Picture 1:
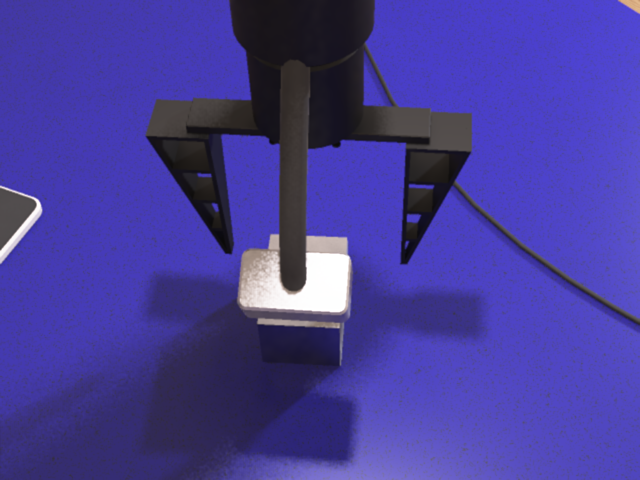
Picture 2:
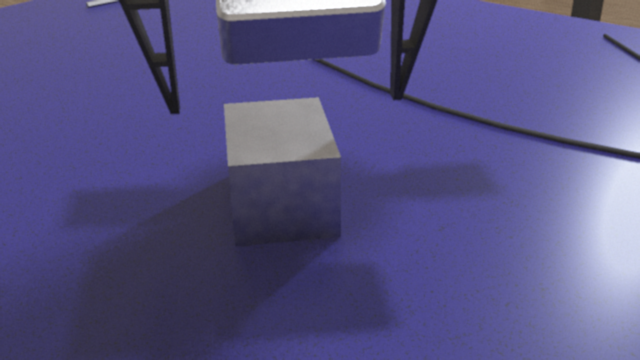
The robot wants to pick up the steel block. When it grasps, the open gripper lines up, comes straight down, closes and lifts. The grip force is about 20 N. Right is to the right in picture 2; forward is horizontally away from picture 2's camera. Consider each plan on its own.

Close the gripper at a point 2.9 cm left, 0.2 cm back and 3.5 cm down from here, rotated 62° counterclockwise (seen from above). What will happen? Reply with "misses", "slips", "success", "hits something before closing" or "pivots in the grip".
slips

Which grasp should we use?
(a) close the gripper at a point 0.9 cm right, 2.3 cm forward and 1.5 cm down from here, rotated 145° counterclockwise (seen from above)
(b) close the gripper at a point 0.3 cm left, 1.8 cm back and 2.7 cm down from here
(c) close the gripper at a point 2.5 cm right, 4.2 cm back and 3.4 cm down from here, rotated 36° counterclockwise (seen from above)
(b)

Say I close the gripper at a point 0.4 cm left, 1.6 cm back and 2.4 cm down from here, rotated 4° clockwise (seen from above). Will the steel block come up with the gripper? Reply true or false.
true

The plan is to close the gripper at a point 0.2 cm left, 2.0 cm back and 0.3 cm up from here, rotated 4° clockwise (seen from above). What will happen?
The fingers miss it, and close on air.

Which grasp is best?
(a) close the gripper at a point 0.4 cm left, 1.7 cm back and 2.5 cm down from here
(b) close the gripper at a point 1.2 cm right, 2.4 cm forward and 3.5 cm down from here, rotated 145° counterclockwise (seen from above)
(a)

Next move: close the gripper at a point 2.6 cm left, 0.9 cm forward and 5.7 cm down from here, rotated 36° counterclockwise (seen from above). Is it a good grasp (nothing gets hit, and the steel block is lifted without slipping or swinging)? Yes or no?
No
